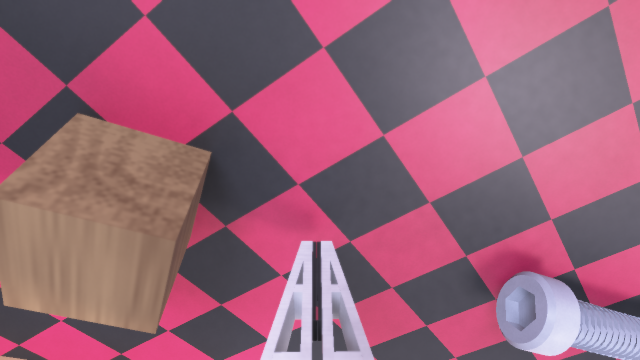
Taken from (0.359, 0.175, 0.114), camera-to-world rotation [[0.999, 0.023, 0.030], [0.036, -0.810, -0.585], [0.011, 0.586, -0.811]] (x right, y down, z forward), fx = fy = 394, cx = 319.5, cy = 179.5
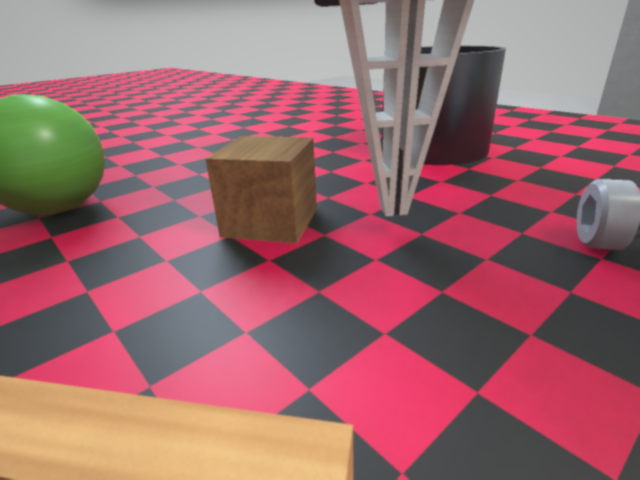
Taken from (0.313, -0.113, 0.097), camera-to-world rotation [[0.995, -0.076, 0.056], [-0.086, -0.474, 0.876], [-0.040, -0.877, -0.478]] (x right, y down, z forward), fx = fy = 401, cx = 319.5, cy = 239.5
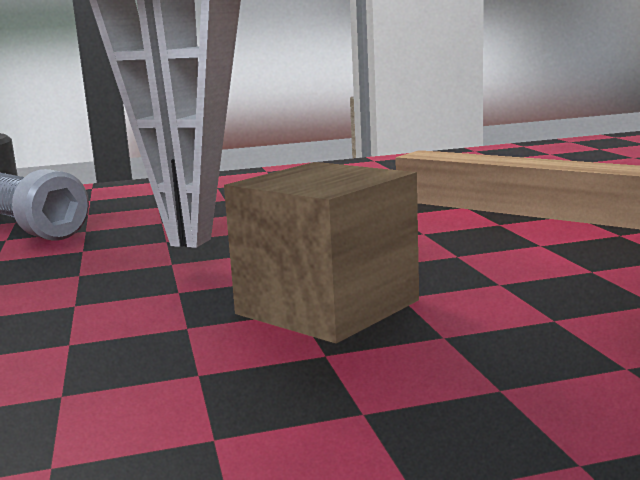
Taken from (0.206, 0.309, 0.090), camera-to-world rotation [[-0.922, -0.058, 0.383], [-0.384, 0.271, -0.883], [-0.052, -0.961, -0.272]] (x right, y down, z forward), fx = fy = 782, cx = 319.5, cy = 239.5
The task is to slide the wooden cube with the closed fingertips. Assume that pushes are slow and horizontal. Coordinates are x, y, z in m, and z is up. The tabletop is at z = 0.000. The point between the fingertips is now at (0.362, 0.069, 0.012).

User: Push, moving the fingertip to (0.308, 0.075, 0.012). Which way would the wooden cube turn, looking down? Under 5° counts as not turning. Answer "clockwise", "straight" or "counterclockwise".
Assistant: clockwise
